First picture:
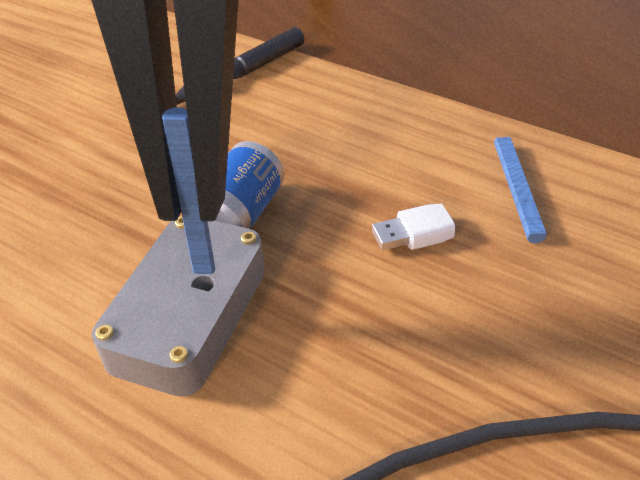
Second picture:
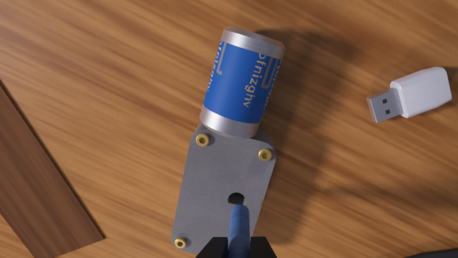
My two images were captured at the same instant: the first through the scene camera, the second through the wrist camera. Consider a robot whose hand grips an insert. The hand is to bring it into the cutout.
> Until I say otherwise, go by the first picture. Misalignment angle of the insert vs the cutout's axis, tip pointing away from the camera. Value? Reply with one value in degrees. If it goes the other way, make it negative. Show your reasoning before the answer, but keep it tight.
If it were straight, the insert would be seen about 44° from end-on
It's seen about 46° from end-on
Its tail end leans 46 - 44 = 2° away from the camera, so its tip points towards the camera
Answer: -2
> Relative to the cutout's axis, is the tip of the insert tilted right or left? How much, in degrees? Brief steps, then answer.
Tip at [204, 269]
50 mm back along its center line: [183, 154]
If it were straight, that would be at [180, 158]
The difference has a component of 3.7 px right
At about 3.33 px/mm, that's 3.7 / 3.33 = 1.1 mm
Its tail end leans asin(1.1 / 50) = 1° that way, so its tip points left
Answer: 1 degree left
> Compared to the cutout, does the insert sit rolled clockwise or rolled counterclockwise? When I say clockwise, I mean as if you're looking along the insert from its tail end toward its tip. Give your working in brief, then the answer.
Across its tip, its midline runs from [193, 269] to [215, 270]
Matched to the cutout, that would run from [194, 267] to [214, 272]
So it's rolled about 17° counterclockwise
Answer: Counterclockwise
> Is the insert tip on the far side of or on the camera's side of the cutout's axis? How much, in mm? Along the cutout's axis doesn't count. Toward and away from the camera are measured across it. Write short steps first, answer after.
The first picture: tip at [204, 269], cutout at [202, 284]
The second picture: tip at [240, 211], cutout at [236, 200]
Let g be the gap along the axis, d the offset away from the first picture's camera, and s the offset to the right in the first picture
s ≈ 1.5 mm
In the first picture it looks 4.8 mm out along the axis: 0.68 g + 0.74 d = 4.8
In the second picture it looks 4.9 mm out along the axis: 0.53 g - 0.77 d - 0.35 s = 4.9
Solving: g = 8.4 mm, d = -1.3 mm
Answer: 1.3 mm to the camera's side
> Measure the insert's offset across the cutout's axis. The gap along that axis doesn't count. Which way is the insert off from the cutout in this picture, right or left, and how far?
Right, 1.5 mm
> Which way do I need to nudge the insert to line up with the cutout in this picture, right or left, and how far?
Left, 1.5 mm
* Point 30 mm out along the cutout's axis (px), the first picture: [189, 224]
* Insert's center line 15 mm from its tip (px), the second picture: [239, 232]
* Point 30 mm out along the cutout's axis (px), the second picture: [234, 243]
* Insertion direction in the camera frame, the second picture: [0.06, -0.31, 0.95]
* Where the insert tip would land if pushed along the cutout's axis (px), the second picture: [240, 201]
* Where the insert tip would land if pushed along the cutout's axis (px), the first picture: [207, 285]
